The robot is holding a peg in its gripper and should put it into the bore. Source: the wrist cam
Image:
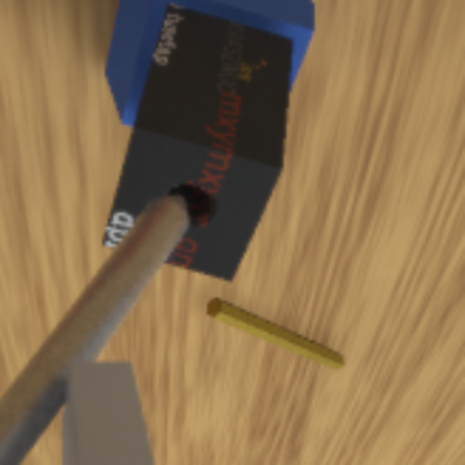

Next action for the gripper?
Swing the peg's back end 17° right, pivoting on its tip. Move the peg 0.0015 m right and 0.0071 m away from the camera. Then slide it straight in.
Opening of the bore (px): (188, 204)
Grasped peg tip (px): (179, 199)
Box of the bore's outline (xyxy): [165, 187, 212, 221]
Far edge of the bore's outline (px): (185, 220)
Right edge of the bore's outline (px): (211, 209)
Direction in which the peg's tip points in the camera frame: [0.55, -0.62, 0.56]
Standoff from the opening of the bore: 0.0064 m
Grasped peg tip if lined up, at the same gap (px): (182, 235)
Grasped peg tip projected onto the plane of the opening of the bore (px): (186, 168)
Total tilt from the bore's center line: 17°
